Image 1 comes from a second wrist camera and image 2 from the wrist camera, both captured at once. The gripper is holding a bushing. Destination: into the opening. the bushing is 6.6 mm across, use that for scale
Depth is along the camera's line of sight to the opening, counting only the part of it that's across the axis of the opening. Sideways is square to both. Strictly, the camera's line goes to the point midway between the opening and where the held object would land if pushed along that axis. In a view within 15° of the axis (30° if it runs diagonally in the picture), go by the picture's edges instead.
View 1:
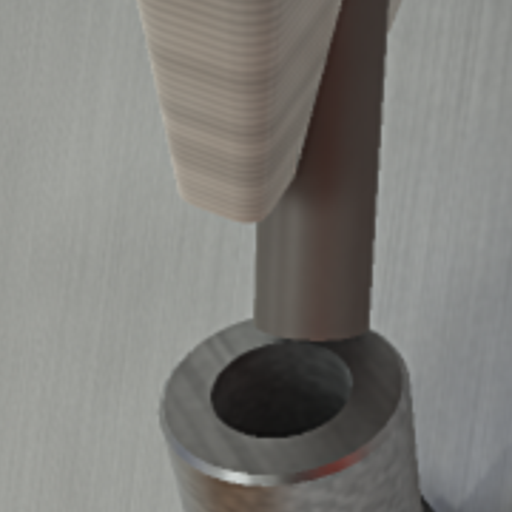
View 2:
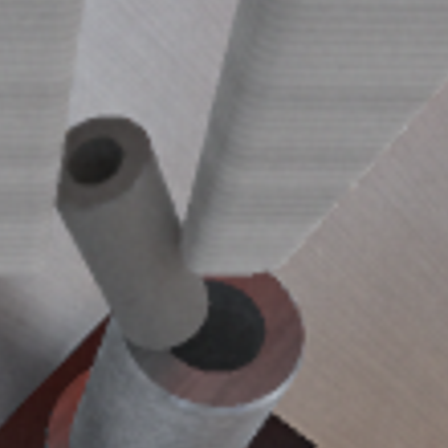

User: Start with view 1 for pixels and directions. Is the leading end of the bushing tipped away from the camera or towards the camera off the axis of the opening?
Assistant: Towards
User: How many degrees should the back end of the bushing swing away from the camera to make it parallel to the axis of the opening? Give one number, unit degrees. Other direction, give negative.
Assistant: -23
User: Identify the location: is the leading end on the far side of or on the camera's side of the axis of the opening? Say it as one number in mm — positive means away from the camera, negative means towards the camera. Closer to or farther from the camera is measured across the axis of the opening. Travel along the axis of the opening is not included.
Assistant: +3.3
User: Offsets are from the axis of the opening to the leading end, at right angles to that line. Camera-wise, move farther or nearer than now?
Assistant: Nearer
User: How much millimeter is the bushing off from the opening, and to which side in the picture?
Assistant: 2.3 mm to the right
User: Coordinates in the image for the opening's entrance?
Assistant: (280, 388)
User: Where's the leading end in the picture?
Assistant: (310, 323)
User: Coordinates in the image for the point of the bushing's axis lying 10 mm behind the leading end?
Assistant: (318, 148)
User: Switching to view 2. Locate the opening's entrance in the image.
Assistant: (211, 325)
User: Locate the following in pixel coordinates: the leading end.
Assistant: (162, 308)
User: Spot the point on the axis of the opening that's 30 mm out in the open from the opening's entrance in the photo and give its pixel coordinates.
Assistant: (379, 10)
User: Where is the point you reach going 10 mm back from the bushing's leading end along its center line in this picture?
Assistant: (129, 236)
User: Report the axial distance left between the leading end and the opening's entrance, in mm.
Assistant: 1.6
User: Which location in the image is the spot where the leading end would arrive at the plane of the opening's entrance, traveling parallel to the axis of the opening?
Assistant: (157, 319)
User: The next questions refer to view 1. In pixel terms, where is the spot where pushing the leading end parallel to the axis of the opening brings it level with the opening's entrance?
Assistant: (314, 344)
